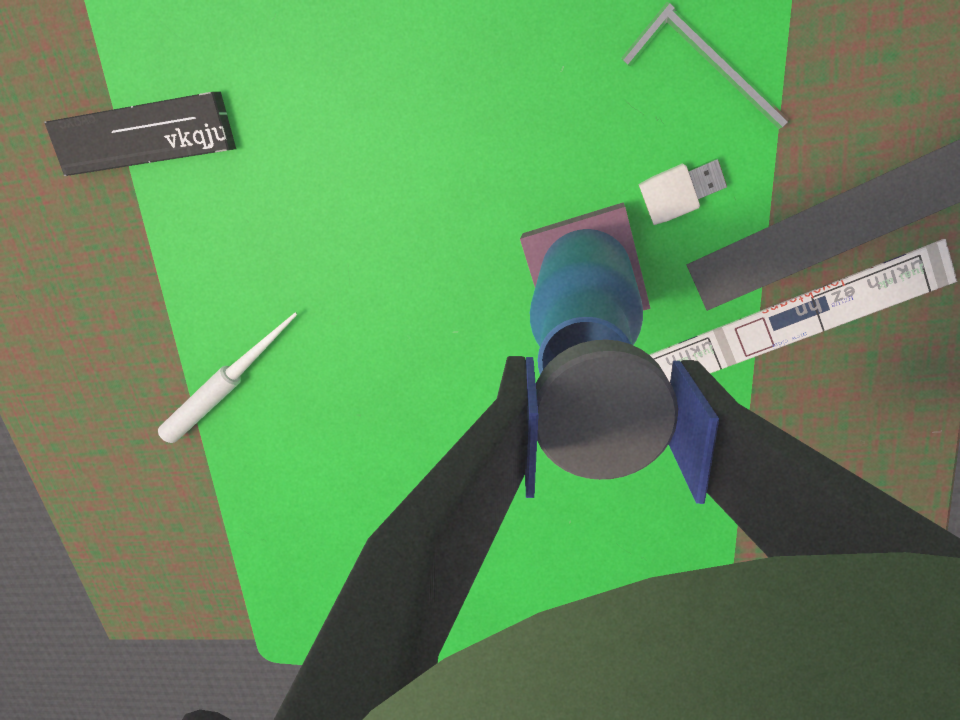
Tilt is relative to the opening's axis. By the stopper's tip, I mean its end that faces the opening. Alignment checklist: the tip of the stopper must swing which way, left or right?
right
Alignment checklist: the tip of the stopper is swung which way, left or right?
left
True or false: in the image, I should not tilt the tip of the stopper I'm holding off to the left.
True
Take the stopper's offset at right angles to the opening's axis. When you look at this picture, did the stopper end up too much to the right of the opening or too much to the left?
right
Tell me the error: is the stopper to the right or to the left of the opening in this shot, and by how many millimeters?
To the right, 2 millimeters
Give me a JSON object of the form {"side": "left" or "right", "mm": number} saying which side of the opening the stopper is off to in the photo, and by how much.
{"side": "right", "mm": 2}
